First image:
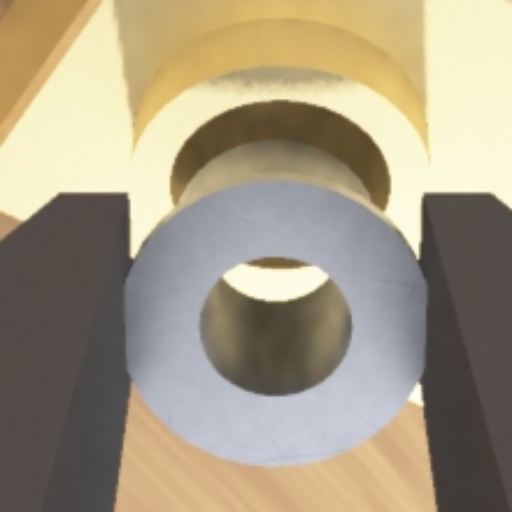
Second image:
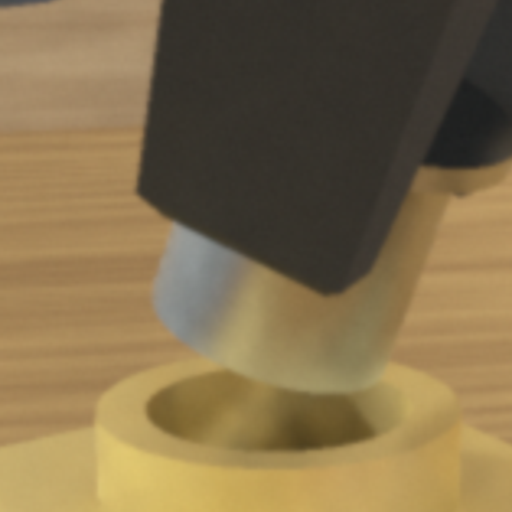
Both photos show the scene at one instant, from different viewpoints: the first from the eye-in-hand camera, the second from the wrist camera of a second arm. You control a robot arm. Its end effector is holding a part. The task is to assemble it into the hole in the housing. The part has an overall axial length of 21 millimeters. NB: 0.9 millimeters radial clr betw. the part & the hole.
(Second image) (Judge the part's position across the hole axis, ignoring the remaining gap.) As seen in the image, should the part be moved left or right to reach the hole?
Right
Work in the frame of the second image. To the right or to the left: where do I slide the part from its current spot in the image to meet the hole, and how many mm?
To the right, 0.6 mm
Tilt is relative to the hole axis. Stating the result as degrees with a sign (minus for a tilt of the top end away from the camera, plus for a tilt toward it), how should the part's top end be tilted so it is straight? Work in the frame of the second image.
-9°
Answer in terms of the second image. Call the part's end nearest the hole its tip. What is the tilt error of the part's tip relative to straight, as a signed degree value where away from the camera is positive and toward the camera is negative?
+9°
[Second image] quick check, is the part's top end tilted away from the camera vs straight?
no
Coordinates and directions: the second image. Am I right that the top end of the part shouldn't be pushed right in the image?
Yes
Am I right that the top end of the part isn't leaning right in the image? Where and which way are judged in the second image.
No
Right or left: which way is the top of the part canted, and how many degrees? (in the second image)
Right, 18 degrees
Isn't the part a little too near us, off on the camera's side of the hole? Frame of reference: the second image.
No
